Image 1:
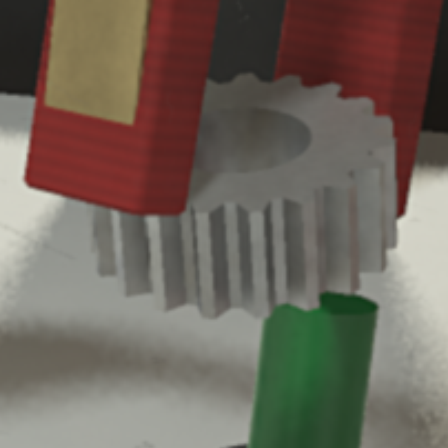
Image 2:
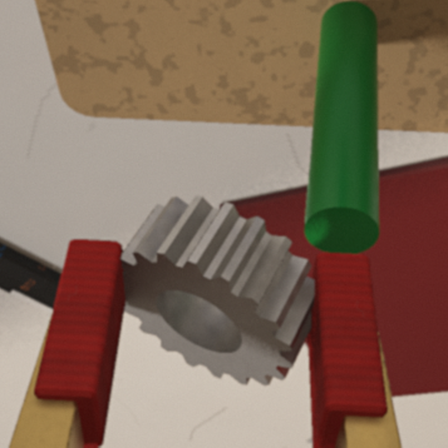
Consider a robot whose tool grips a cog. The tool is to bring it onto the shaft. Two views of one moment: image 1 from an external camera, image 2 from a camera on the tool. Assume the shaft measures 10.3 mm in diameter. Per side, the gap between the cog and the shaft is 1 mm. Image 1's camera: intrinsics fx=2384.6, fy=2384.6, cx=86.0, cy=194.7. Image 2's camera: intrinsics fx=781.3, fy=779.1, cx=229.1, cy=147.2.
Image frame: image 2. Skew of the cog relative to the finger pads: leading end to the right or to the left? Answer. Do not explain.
Right
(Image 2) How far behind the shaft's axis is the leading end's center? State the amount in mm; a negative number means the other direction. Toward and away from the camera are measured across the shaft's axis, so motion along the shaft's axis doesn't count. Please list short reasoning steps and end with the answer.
Image 2: leading end at (232, 265), shaft at (341, 231)
Image 1: leading end at (243, 241), shaft at (322, 300)
Let g be the gap along the axis, d the offset away from image 2's camera, and s the offset to the right in image 2
s ≈ -14.3 mm
In image 2 it looks 5.2 mm out along the axis: 0.76 g + 0.64 d + 0.06 s = 5.2
In image 1 it looks 4.1 mm out along the axis: 0.97 g - 0.13 d + 0.19 s = 4.1
Solving: g = 7.2 mm, d = 1.0 mm
Answer: 1.0
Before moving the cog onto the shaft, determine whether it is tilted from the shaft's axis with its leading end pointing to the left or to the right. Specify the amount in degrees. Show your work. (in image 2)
Leading end at (232, 265)
10 mm back along its center line: (197, 324)
If it were straight, that would be at (221, 328)
The difference has a component of 25.7 px to the left
At about 7.93 px/mm, that's 25.7 / 7.93 = 3.2 mm
Its rear end leans asin(3.2 / 10) = 19° that way, so its leading end points to the right
Answer: Right, 19°
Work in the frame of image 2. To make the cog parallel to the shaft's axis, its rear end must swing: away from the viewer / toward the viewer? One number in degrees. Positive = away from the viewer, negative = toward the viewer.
-3
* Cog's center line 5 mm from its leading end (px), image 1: (240, 189)
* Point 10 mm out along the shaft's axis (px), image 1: (335, 192)
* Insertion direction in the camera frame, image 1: [-0.10, 0.98, 0.20]
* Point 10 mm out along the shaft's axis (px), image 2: (339, 291)
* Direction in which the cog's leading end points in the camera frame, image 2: [0.44, -0.65, 0.61]
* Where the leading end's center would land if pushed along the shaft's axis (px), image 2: (238, 225)
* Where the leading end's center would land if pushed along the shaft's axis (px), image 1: (234, 322)
